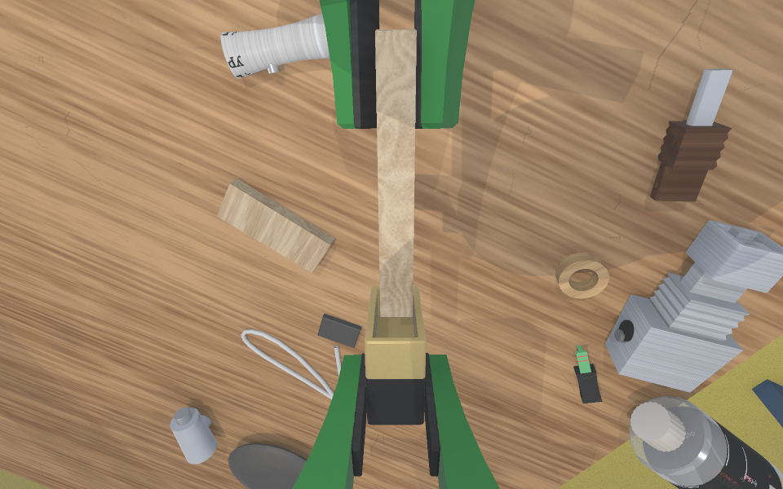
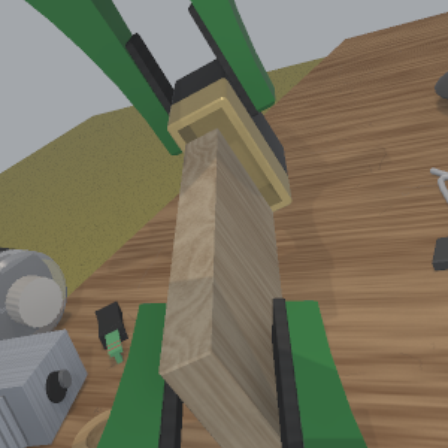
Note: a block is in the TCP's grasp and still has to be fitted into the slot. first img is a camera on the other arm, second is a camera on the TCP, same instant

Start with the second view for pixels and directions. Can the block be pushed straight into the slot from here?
Yes. It's lined up and straight, so guide it straight in.
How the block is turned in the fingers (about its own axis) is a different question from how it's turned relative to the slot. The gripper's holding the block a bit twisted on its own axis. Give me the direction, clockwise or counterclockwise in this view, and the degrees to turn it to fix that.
Clockwise, 29°
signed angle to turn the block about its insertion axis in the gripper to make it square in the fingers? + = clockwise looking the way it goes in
+29°
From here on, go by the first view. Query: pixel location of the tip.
(396, 295)
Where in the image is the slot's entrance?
(395, 309)
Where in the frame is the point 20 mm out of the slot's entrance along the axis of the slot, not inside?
(394, 237)
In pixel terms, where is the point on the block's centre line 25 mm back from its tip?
(396, 200)
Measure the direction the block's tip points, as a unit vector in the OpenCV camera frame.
[0.01, 0.94, 0.33]
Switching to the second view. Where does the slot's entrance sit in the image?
(231, 166)
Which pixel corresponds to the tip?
(230, 178)
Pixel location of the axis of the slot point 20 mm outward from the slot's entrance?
(231, 222)
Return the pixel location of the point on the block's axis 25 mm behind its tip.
(230, 254)
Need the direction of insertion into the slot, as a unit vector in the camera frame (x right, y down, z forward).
[0.00, -0.42, 0.91]
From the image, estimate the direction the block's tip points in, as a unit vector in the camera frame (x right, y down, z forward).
[0.00, -0.42, 0.91]
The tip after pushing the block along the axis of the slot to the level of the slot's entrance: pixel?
(230, 167)
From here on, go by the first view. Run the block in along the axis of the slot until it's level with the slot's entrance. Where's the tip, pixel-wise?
(396, 309)
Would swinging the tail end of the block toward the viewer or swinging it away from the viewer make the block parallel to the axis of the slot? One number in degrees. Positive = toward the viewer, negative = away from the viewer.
0
